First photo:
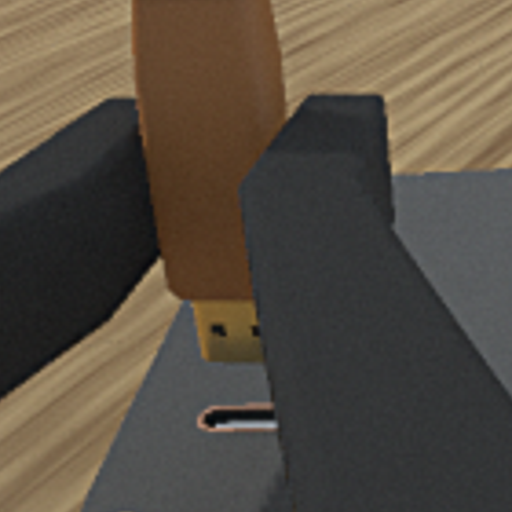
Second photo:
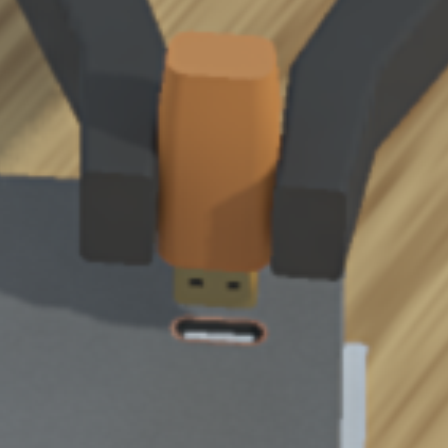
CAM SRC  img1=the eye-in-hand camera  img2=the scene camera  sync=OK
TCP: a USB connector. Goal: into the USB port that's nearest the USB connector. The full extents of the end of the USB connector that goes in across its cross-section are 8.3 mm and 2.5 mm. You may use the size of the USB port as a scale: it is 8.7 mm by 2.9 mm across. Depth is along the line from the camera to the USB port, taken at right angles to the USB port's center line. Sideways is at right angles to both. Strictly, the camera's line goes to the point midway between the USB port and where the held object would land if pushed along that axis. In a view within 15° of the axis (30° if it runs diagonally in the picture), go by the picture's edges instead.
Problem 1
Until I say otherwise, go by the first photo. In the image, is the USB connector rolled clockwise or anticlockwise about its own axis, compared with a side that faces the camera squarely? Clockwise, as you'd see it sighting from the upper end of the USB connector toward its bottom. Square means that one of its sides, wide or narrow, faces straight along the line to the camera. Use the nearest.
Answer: Clockwise
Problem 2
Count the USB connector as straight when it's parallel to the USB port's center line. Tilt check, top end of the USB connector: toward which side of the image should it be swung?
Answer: Left
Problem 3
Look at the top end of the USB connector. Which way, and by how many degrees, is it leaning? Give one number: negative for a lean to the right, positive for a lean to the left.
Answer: -2.5°
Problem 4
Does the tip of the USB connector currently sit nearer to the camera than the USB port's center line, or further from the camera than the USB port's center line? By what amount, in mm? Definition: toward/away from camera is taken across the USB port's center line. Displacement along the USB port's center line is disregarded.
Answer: Further, 1.1 mm
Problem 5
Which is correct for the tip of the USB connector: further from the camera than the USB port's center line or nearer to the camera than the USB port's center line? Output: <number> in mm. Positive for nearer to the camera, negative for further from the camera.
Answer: -1.1
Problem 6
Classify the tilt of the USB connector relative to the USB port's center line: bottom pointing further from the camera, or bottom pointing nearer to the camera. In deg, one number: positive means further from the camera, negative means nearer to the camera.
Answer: -1.8
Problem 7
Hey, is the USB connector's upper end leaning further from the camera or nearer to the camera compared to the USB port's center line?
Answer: Further
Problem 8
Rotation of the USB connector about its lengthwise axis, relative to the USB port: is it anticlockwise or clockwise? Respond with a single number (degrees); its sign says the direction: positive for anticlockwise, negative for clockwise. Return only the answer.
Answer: -3.4
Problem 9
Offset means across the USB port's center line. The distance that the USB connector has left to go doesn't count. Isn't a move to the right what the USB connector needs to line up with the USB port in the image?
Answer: No
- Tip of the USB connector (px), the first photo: (248, 357)
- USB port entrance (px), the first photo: (250, 417)
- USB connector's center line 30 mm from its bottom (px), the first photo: (201, 8)
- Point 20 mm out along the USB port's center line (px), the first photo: (204, 207)
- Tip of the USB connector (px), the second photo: (215, 299)
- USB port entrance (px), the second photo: (219, 330)
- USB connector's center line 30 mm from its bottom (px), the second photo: (220, 68)
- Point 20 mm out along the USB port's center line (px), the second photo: (229, 175)
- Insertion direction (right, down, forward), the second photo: [-0.06, 0.74, 0.67]
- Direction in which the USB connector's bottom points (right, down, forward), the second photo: [-0.03, 0.72, 0.70]
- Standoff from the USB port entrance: 5.3 mm
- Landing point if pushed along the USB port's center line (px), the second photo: (212, 340)
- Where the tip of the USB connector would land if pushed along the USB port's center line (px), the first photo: (260, 408)
